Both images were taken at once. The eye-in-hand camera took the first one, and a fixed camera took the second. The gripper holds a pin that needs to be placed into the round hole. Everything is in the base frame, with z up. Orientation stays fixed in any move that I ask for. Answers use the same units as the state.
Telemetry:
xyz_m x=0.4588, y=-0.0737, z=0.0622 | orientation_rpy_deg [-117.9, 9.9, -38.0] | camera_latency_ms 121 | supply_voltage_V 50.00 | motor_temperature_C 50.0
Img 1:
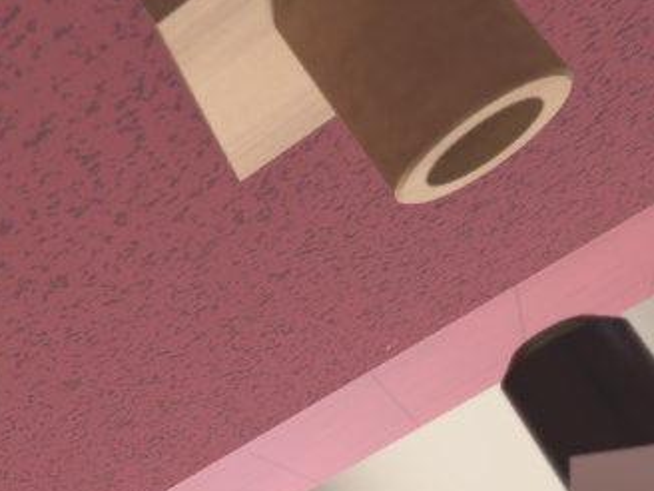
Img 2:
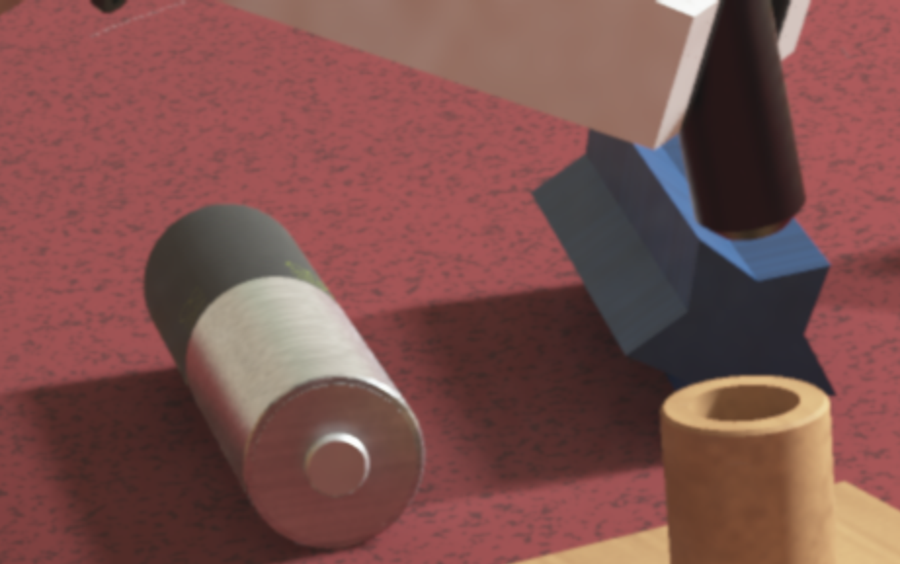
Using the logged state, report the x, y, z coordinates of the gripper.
x=0.4588, y=-0.0737, z=0.0622
